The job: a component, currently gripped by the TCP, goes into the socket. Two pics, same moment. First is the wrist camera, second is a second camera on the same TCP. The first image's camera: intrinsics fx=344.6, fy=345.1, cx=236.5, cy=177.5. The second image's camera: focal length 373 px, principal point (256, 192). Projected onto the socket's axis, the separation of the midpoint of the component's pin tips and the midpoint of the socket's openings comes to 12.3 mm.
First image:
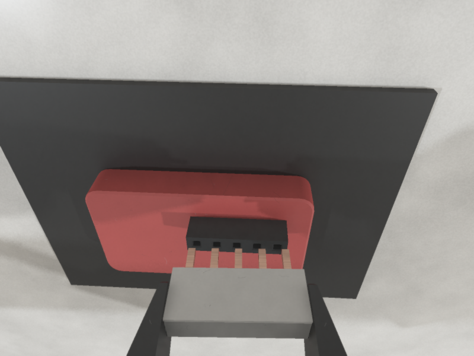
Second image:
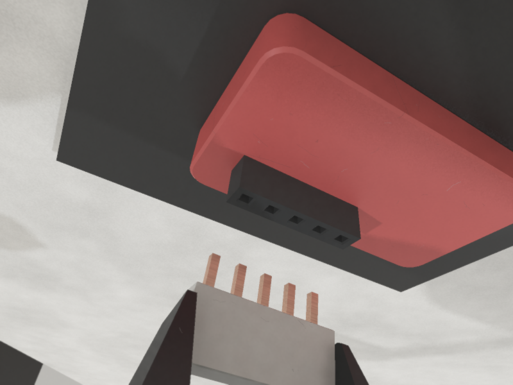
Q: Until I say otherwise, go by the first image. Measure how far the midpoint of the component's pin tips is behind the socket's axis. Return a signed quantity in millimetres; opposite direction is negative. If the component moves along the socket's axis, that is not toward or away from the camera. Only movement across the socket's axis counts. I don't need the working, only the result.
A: -12.4
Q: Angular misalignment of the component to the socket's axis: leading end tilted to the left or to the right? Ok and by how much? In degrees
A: left, 2°
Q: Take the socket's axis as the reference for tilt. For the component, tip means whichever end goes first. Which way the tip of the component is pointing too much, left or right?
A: It points too much to the left.
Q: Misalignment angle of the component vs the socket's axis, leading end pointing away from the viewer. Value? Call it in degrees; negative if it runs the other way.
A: 1
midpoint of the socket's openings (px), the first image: (236, 246)
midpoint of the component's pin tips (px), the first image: (238, 250)
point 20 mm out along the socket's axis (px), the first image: (233, 290)
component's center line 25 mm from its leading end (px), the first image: (237, 319)
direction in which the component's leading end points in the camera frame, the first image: [0.01, -0.62, 0.78]
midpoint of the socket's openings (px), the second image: (296, 221)
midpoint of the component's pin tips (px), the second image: (266, 276)
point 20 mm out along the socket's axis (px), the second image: (293, 288)
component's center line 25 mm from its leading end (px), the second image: (254, 371)
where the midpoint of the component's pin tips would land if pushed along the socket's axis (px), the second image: (269, 238)
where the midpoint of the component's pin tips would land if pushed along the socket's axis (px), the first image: (240, 224)
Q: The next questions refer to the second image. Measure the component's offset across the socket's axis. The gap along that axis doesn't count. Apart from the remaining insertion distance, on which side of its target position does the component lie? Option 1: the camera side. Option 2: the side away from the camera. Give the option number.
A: 2
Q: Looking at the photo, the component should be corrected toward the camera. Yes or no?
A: Yes
